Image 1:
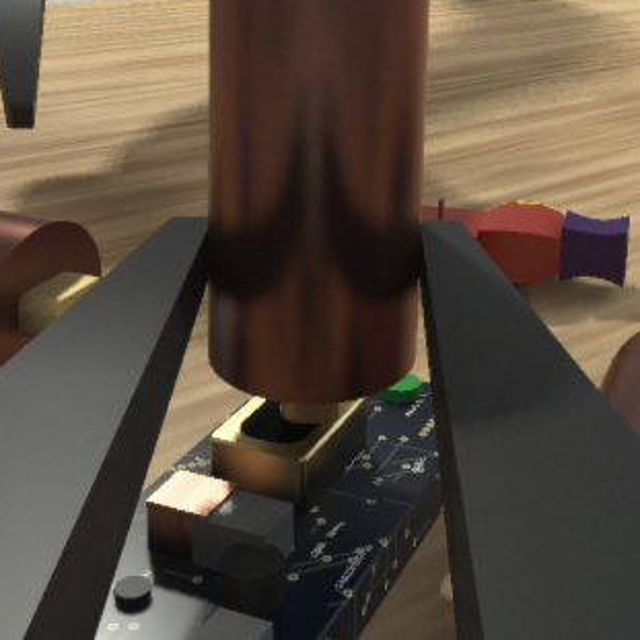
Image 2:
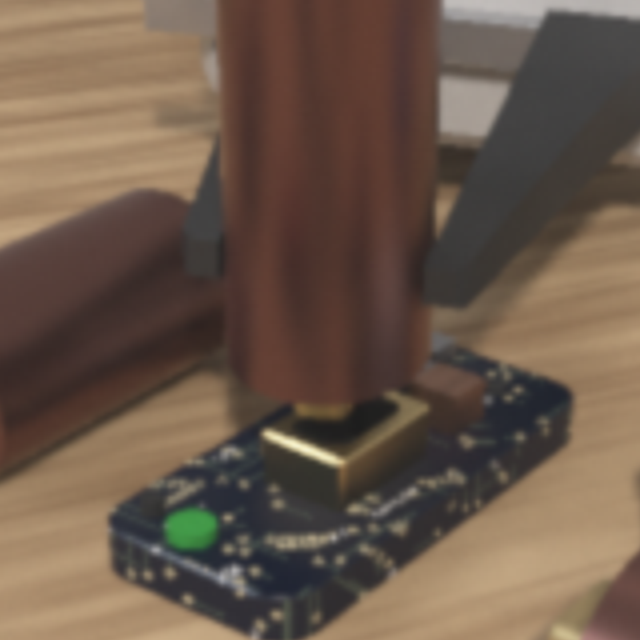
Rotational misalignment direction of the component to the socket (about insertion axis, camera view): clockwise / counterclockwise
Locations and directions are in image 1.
counterclockwise

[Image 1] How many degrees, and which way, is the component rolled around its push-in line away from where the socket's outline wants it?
23° counterclockwise.

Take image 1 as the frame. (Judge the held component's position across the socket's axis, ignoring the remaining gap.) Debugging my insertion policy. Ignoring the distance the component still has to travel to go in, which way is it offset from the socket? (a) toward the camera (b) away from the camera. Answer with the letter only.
a

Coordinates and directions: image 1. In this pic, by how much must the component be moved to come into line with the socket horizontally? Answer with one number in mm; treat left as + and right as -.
+2.8 mm

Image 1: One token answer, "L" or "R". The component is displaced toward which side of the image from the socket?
R
